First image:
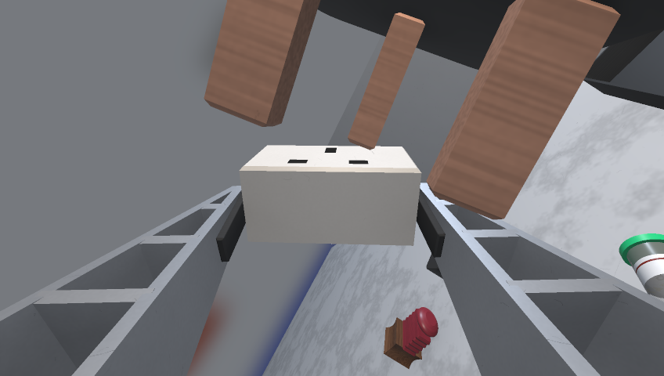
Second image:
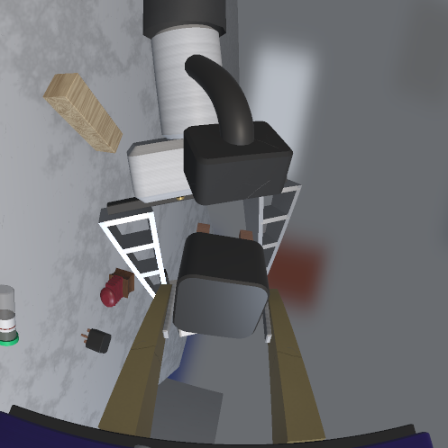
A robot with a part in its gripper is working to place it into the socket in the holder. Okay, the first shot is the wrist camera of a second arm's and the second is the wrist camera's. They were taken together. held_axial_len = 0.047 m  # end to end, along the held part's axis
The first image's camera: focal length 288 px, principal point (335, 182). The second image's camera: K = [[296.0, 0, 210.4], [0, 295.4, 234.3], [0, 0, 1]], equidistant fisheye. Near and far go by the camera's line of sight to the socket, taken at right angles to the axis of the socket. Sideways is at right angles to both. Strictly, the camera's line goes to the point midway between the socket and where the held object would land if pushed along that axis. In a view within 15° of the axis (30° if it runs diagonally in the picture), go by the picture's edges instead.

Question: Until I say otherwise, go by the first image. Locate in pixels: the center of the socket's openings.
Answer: (329, 154)
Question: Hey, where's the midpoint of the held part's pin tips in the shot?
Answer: (357, 148)
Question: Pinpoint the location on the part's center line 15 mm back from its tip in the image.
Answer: (406, 25)
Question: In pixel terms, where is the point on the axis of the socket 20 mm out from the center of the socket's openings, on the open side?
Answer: (329, 102)
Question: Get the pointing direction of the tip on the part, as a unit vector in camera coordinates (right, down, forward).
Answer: [-0.35, 0.90, 0.25]
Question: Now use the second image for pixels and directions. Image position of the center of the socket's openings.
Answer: (220, 314)
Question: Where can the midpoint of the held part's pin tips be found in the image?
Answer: (221, 244)
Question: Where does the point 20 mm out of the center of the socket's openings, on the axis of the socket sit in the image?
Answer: (230, 333)
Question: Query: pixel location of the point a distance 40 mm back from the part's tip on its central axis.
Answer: (219, 299)
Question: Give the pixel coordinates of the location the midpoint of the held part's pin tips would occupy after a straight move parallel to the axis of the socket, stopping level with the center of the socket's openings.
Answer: (209, 227)
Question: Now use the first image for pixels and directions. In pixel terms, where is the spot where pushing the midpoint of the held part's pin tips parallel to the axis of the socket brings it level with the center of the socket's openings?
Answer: (353, 283)
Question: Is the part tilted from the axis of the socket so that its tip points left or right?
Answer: left
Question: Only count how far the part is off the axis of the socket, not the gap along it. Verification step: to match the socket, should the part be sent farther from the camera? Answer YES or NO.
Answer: YES
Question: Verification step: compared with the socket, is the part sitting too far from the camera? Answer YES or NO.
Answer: NO
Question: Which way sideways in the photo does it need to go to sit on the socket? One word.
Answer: left
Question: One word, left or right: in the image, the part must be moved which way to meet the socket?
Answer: left
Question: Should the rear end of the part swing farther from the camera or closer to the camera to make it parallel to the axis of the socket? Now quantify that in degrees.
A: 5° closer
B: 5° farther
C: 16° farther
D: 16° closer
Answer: A
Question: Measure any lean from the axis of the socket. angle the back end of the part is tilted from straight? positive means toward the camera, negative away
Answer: -5°
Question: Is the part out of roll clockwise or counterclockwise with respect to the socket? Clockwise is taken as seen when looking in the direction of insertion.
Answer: clockwise
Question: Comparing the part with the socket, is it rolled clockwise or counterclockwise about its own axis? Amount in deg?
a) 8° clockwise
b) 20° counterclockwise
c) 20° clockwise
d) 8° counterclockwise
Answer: a
